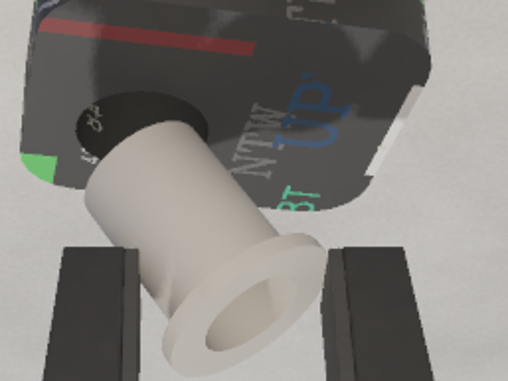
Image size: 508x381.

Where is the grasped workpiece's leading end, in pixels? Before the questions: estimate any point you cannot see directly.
(141, 171)

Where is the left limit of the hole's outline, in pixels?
(75, 130)

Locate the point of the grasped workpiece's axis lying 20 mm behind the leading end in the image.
(233, 289)

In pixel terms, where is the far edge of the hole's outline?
(141, 169)

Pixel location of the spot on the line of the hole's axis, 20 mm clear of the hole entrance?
(139, 271)

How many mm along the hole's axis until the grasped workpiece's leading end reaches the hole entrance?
5.9 mm

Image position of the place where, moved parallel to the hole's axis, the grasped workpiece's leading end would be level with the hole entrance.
(142, 131)

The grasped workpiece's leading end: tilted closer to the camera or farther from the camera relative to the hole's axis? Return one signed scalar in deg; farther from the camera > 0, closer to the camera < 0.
3

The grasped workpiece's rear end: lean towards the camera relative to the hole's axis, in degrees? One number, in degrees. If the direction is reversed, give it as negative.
3

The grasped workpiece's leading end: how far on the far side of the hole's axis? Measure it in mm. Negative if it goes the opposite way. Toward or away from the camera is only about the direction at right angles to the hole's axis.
0.0

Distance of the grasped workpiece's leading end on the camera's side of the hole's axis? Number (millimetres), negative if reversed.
0.0

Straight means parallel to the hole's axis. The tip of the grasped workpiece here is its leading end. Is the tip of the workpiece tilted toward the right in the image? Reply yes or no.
no

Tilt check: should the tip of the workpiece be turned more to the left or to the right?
right

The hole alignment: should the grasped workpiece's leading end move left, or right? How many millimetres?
0.0 mm

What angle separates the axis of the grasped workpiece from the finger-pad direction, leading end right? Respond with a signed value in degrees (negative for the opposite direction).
-33
